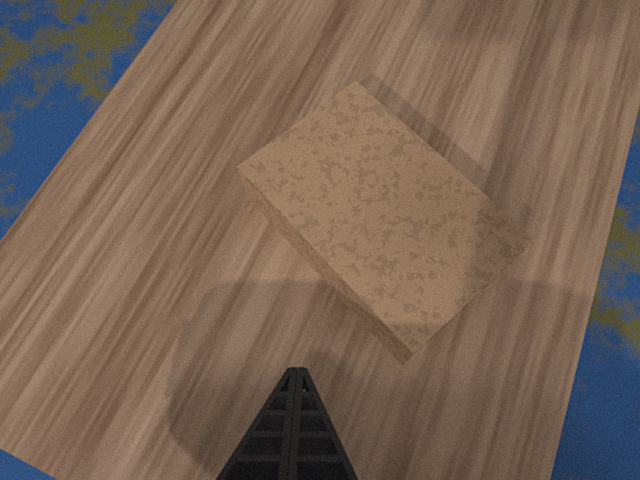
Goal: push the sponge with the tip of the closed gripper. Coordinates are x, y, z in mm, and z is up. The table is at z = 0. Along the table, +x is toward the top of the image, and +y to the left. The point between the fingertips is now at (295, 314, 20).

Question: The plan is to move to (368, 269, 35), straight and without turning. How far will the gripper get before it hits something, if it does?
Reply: About 31 mm

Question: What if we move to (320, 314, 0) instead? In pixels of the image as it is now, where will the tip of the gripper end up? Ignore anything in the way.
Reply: (302, 315)

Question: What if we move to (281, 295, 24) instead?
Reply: (357, 418)

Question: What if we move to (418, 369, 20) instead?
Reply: (174, 79)
